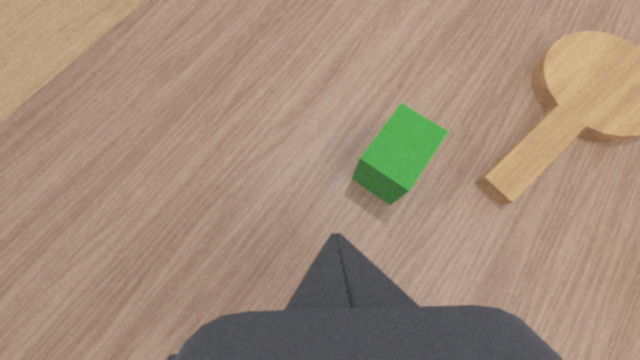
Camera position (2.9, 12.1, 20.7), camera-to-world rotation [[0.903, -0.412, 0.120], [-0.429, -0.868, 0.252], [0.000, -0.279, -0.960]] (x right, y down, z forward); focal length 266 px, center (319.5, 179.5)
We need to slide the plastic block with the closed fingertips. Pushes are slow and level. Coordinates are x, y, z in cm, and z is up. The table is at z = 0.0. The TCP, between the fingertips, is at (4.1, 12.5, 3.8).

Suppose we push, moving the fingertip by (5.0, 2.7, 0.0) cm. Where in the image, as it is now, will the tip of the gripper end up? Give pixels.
(384, 171)

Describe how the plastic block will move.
It slides along with almost no turn.

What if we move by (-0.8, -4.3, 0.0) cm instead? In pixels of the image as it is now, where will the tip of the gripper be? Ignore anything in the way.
(356, 318)

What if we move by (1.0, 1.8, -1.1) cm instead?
(336, 212)

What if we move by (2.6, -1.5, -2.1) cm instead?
(377, 247)

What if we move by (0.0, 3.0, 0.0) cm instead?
(315, 199)

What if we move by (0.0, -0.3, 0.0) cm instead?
(338, 247)
